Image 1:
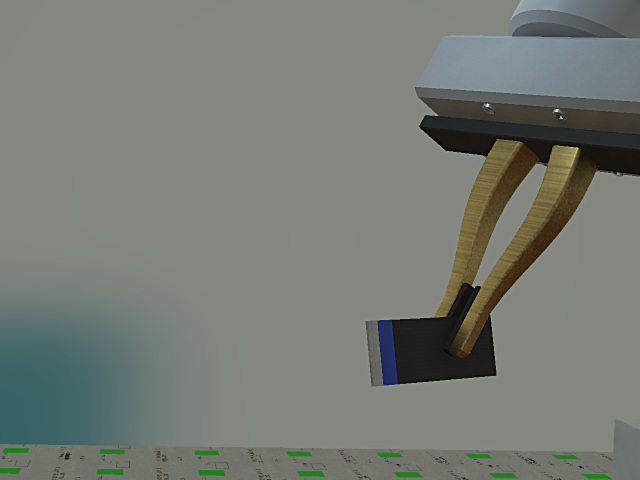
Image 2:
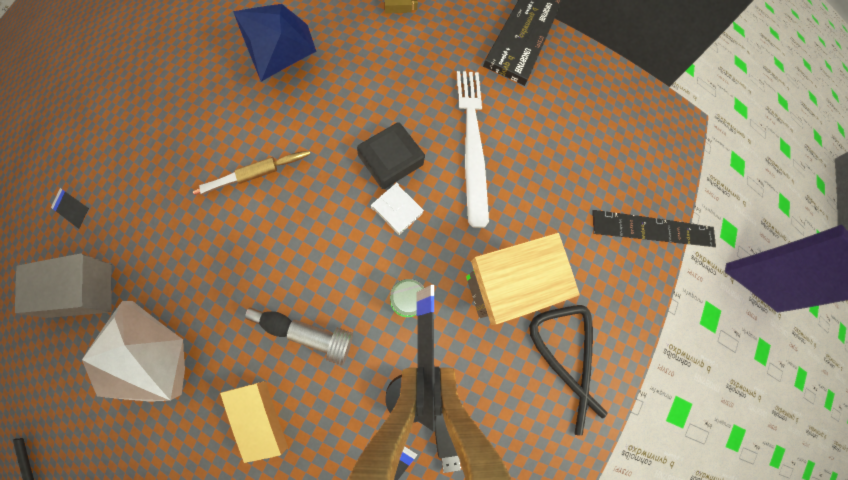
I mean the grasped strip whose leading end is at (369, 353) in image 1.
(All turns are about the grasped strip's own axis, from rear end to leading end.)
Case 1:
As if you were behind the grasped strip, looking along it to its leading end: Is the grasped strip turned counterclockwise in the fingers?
no
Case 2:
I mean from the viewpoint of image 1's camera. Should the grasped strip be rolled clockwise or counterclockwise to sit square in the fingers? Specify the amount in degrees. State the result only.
16° clockwise
